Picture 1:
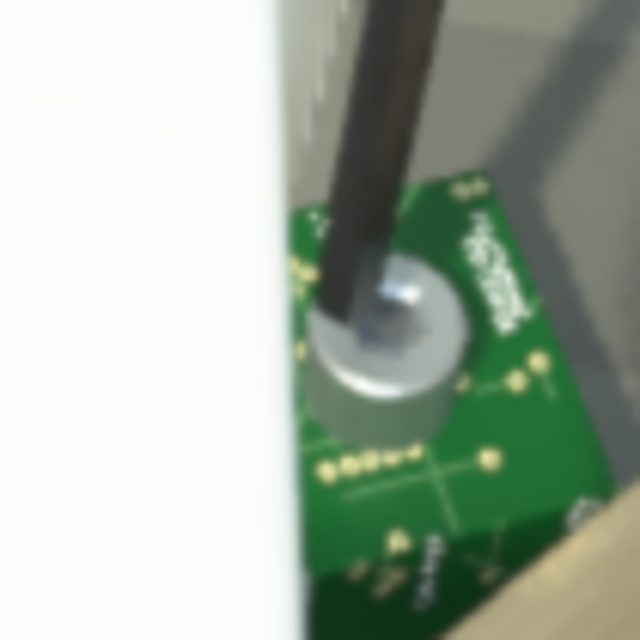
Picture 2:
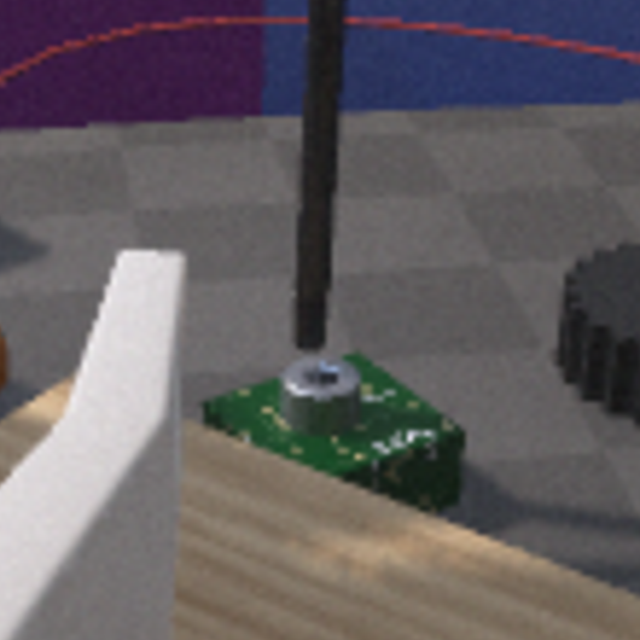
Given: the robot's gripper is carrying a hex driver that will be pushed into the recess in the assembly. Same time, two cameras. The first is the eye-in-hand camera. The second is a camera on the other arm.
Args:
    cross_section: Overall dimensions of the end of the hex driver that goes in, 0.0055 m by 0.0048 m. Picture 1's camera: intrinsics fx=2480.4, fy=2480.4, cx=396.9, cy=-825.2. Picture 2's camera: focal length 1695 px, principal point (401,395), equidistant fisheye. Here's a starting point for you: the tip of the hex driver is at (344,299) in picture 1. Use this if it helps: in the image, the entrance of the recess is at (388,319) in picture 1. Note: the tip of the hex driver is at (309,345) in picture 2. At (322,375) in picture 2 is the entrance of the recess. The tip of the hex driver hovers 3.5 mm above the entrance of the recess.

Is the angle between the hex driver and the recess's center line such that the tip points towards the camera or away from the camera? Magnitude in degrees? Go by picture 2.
away, 2 deg

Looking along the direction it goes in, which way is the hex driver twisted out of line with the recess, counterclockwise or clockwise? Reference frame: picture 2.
It's twisted 15° clockwise out of line.

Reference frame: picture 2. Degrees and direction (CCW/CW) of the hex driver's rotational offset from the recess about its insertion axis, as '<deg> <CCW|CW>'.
15 CW

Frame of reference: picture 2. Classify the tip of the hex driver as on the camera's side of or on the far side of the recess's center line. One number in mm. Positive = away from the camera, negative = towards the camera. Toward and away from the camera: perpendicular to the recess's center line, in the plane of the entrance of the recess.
3.3

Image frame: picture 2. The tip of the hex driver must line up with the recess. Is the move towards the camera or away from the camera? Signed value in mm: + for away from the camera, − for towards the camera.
-3.3

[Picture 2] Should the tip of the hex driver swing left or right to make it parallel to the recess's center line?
right
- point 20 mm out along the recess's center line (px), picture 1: (414,147)
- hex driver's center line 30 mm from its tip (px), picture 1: (401,24)
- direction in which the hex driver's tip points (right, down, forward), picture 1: [-0.15, 0.87, 0.47]
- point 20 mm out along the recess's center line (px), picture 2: (324,262)
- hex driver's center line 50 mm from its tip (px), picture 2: (325,51)
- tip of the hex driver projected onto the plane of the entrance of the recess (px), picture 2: (309,364)
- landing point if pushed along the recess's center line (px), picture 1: (340,329)
